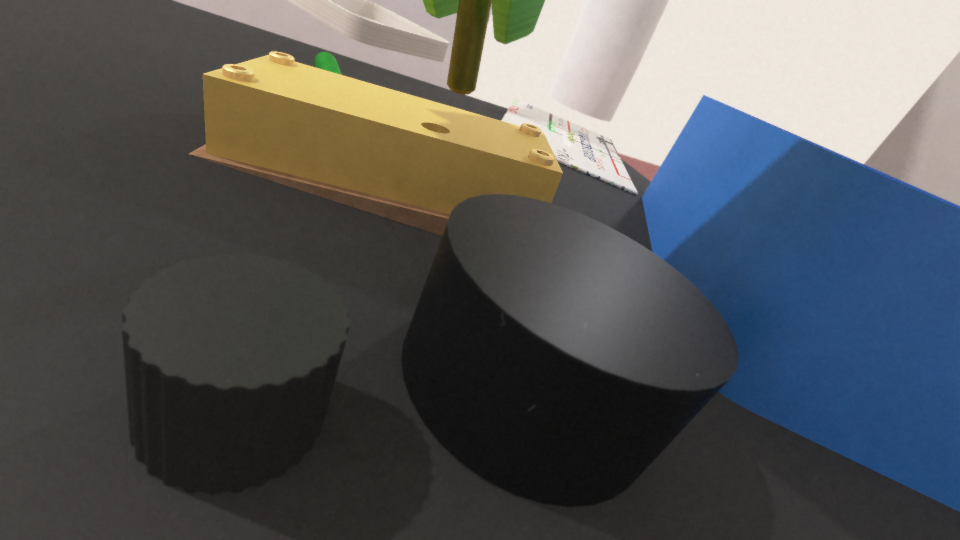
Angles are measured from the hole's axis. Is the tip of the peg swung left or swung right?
It's swung right.
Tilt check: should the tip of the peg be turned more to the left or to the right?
left
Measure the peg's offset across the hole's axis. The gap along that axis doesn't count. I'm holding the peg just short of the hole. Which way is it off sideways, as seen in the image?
Right.
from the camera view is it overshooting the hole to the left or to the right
to the right
